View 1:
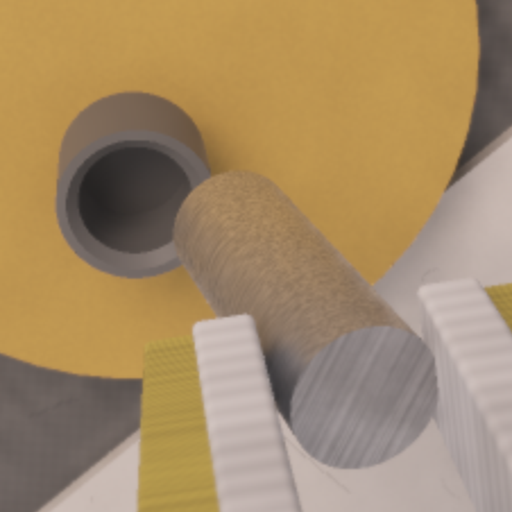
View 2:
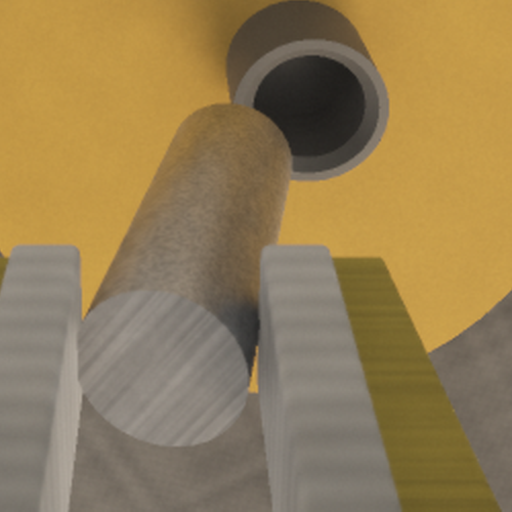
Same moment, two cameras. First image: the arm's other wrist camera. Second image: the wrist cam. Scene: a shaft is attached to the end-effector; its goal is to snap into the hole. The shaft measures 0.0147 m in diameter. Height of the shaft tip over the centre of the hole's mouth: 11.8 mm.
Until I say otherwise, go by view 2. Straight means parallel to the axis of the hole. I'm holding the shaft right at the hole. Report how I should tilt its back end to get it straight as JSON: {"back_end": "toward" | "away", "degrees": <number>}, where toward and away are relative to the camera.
{"back_end": "away", "degrees": 5.2}

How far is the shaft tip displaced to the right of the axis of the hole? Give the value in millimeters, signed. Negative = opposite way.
-11

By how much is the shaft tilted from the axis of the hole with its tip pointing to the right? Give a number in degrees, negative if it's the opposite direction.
11.7
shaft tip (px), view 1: (232, 228)
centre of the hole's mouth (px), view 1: (136, 205)
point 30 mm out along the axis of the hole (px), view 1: (145, 321)
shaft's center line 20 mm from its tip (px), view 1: (295, 308)
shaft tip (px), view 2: (230, 160)
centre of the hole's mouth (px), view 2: (310, 112)
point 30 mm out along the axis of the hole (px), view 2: (354, 248)
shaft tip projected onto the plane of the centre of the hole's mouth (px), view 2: (225, 114)
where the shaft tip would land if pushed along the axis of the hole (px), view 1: (222, 188)

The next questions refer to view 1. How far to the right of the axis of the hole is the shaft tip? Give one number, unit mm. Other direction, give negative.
11
